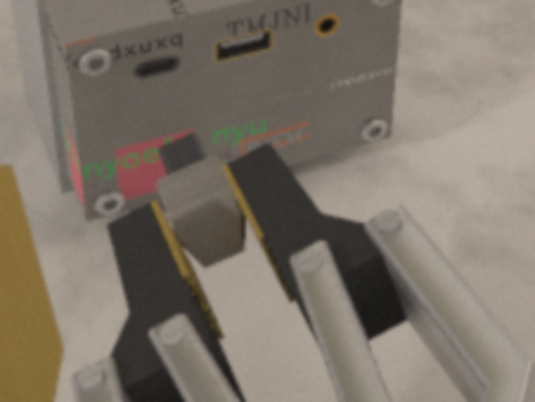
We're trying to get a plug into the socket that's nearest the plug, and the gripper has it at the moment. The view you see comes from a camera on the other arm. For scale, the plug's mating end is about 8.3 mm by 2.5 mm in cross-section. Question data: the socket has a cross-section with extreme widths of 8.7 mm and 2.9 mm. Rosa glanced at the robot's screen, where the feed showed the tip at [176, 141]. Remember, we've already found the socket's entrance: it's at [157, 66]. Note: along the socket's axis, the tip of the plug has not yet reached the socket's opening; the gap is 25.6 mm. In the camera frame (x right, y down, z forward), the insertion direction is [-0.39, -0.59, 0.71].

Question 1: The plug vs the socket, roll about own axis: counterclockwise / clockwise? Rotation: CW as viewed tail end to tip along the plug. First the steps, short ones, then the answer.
Across its tip, its midline runs from [157, 149] to [196, 133]
Matched to the socket, that would run from [157, 147] to [196, 135]
So it's rolled about 17° counterclockwise
So: Counterclockwise
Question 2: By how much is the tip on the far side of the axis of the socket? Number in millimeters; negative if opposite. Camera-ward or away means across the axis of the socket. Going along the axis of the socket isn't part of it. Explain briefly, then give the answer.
Tip at [176, 141], socket at [157, 66]
Gap along the axis ≈ 25.6 mm
Pushed straight in, it lands at [139, 62]
Its miss has a component of 11.9 px to the near side
Scale that way ≈ 3.46 px/mm
Offset = 11.9 / 3.46 = 3.4 mm
So: -3.4
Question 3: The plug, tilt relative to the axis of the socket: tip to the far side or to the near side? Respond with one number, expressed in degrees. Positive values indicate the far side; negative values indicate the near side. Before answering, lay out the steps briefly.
If it were straight, the plug would be seen about 46° from end-on
It's seen about 68° from end-on
Its tail end leans 68 - 46 = 22° to the far side, so its tip points to the near side
So: -22
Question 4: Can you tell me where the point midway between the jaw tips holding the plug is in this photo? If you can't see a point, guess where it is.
[206, 216]
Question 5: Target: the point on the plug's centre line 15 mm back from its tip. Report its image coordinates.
[203, 207]
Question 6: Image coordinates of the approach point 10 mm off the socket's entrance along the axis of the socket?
[171, 96]
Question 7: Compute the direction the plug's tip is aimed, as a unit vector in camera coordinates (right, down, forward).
[-0.39, -0.82, 0.41]
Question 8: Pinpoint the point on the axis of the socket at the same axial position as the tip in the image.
[195, 145]
